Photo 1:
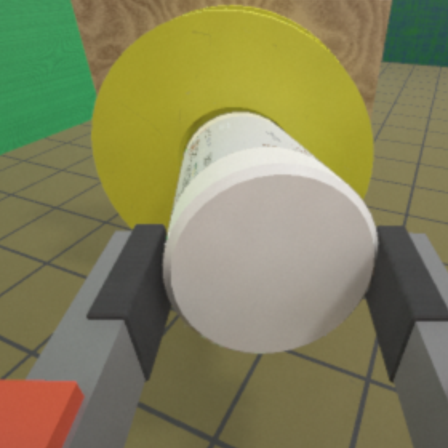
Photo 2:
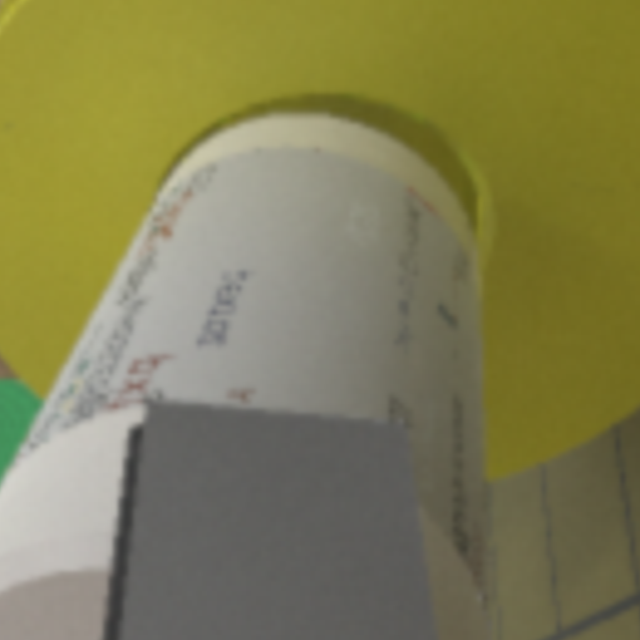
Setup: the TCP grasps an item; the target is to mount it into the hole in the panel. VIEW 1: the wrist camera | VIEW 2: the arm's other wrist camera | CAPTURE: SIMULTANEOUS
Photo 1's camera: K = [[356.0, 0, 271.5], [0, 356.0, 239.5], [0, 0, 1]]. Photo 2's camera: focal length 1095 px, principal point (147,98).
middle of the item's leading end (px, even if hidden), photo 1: (240,171)
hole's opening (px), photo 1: (237,167)
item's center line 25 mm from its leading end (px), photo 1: (246,186)
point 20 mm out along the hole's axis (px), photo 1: (234,185)
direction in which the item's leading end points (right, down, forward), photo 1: [-0.17, -0.44, 0.88]
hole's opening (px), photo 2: (318,237)
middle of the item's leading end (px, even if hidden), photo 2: (309,259)
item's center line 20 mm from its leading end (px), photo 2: (293,323)
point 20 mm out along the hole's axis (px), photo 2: (324,314)
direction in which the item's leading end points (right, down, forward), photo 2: [0.25, -0.37, 0.90]
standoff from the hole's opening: 9.3 mm
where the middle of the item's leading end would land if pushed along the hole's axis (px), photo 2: (307,225)
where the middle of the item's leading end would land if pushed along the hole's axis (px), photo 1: (242,163)

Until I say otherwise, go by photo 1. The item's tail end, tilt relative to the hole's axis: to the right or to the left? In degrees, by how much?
7 degrees right

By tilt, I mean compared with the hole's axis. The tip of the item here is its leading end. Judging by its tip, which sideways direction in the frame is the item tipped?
Left

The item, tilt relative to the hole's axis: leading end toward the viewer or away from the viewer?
away

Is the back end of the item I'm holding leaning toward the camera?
Yes.

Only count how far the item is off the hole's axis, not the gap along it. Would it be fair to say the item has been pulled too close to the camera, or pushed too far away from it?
pulled

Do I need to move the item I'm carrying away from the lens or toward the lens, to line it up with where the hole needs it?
I need to move it away from the lens.
